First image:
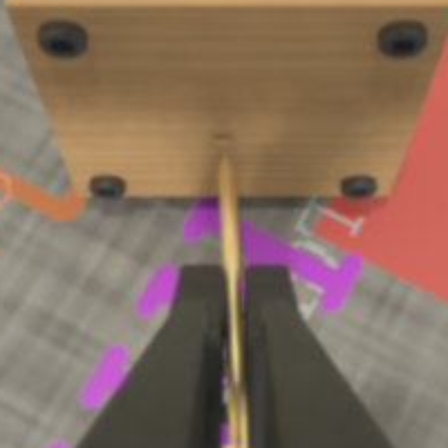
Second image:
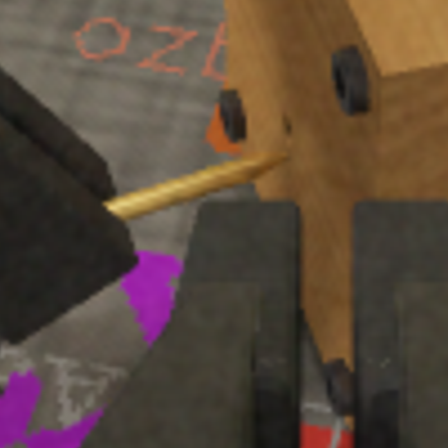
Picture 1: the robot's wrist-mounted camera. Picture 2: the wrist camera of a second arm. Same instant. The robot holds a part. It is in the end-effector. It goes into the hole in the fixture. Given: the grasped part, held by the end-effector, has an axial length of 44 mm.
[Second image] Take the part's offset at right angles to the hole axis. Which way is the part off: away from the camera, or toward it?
away
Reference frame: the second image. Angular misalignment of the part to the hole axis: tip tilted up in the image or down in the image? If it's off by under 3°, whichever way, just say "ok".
up
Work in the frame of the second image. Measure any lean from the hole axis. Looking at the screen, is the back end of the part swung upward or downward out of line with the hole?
downward
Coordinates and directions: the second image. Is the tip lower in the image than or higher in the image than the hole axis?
lower
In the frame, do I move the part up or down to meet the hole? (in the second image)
up
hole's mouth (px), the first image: [222, 138]
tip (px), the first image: [226, 149]
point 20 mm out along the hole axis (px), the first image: [222, 271]
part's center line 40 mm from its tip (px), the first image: [238, 425]
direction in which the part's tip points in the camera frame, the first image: [-0.04, -0.98, 0.19]
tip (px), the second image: [287, 156]
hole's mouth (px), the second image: [288, 130]
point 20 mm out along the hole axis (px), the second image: [90, 171]
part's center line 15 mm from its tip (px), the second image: [144, 202]
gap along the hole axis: 0 mm
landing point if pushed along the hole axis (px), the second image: [289, 155]
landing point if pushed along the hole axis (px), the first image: [226, 148]
